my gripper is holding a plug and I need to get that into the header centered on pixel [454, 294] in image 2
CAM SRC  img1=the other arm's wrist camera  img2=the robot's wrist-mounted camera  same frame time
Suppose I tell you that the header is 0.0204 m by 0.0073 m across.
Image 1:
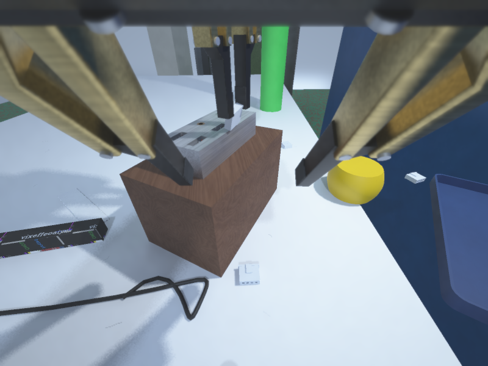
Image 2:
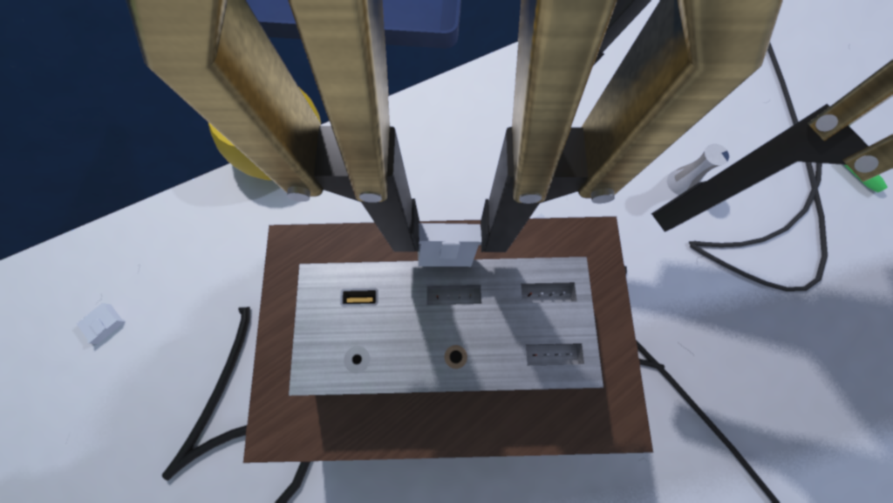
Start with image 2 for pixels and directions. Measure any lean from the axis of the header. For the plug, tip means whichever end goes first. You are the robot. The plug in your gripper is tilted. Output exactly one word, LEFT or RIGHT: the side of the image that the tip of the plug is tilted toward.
LEFT
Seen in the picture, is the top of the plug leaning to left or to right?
right
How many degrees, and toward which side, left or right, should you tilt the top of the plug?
7 degrees, left
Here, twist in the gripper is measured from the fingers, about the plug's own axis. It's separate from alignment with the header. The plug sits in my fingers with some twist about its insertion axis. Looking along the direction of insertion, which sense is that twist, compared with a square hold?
Counterclockwise
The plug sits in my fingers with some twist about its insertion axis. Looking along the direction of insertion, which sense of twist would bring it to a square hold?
Clockwise
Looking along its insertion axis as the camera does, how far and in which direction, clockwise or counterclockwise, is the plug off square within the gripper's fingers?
It's 4° counterclockwise off square in the fingers.
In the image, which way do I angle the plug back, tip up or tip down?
Tip up
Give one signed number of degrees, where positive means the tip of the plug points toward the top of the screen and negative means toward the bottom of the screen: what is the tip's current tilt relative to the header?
-16
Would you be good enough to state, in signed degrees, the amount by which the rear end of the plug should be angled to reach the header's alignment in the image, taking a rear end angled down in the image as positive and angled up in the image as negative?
+16°
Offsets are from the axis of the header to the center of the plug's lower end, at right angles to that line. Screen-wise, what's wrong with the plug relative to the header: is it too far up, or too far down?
It's too far up on the screen.
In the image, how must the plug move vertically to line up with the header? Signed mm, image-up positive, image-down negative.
-13.0 mm
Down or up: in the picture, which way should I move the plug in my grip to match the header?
down
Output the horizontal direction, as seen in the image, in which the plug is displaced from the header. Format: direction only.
left
